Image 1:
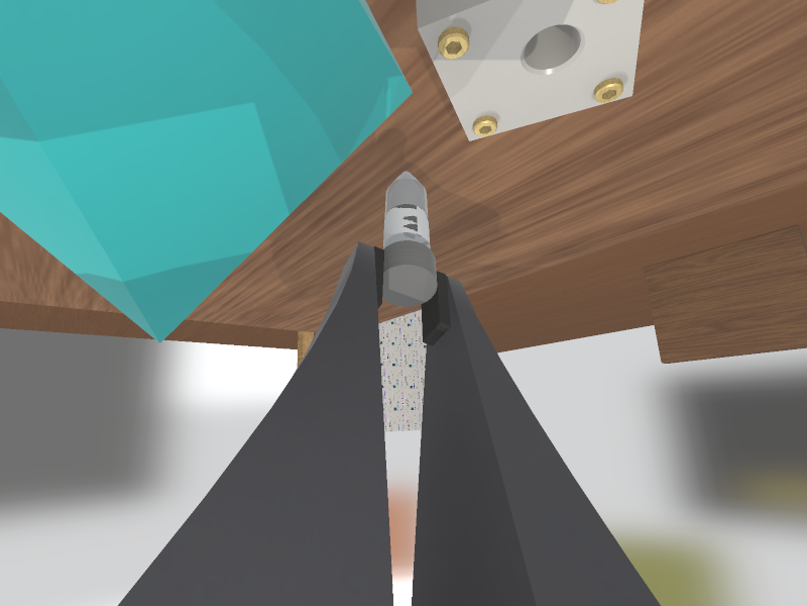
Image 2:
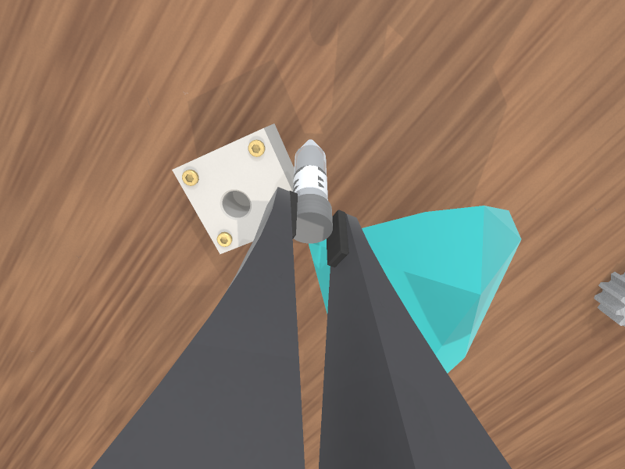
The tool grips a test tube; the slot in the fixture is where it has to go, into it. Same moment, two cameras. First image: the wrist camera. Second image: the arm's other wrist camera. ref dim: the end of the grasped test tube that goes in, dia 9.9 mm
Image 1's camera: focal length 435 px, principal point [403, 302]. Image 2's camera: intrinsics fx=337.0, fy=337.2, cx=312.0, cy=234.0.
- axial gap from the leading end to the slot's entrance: 12.1 mm

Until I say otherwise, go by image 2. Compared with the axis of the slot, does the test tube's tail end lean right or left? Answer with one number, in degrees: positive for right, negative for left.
2

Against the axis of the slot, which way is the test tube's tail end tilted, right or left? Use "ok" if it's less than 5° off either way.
ok
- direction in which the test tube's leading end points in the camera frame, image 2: [0.00, -0.75, 0.67]

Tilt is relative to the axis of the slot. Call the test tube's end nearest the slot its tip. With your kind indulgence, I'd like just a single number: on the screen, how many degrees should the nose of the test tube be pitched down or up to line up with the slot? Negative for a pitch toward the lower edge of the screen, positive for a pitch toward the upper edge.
-27°

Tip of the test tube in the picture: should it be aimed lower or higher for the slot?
lower
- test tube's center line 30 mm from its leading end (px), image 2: [310, 203]

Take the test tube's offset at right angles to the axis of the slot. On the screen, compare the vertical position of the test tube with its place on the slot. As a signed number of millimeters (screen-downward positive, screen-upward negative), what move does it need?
+25.8 mm

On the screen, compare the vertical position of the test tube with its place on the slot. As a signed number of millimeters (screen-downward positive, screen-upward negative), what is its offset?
-25.8 mm
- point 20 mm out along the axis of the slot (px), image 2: [221, 221]
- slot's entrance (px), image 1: [552, 51]
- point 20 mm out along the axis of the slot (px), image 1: [565, 134]
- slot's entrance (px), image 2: [235, 204]
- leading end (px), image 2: [310, 142]
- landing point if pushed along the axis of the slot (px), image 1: [404, 134]
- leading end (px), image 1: [406, 175]
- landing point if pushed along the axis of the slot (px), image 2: [311, 138]

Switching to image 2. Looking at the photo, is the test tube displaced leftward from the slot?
No

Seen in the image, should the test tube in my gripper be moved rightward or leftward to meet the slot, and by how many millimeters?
Leftward, 30.6 mm
